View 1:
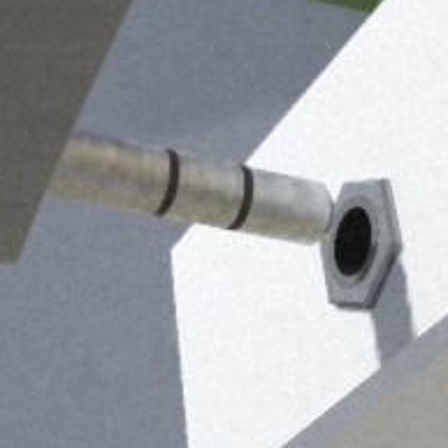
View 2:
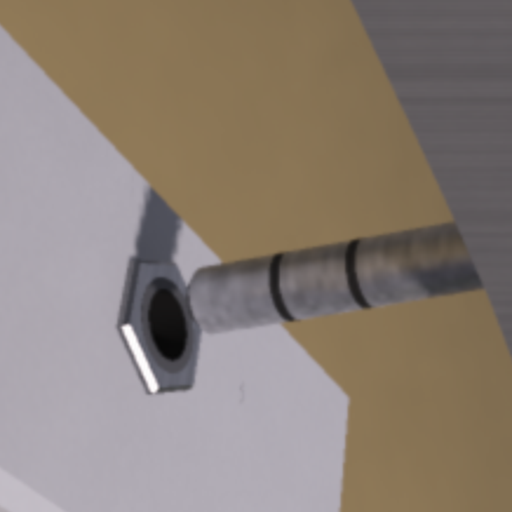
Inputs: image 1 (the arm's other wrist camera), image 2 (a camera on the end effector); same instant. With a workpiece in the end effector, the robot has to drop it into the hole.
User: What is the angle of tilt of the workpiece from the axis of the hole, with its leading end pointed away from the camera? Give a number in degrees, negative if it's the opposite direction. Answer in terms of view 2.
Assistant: 1

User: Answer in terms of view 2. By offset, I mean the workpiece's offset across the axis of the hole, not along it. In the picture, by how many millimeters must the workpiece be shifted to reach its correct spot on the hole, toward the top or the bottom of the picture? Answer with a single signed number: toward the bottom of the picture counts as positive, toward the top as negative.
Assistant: +1.6 mm

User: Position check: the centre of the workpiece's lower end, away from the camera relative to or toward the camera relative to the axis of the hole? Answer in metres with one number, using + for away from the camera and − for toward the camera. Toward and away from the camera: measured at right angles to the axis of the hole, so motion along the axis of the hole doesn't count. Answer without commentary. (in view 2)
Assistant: -0.0026

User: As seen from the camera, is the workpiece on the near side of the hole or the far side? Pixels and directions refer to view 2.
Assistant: near

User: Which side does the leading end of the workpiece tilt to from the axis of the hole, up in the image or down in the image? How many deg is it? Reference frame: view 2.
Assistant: 1 degree up
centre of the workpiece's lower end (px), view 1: (322, 215)
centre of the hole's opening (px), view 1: (352, 241)
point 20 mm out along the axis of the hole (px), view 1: (167, 207)
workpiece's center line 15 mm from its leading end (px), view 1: (180, 186)
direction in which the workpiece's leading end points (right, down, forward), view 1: [0.95, 0.20, 0.25]
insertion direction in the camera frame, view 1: [0.95, 0.18, 0.26]
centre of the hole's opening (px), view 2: (167, 324)
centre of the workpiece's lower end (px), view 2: (198, 302)
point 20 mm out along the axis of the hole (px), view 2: (359, 289)
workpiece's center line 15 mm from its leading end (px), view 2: (345, 276)
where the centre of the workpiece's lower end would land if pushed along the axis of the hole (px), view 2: (150, 311)
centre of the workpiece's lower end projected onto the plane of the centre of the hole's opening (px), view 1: (368, 224)

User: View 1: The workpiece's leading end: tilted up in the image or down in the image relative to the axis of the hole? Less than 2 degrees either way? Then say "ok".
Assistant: ok
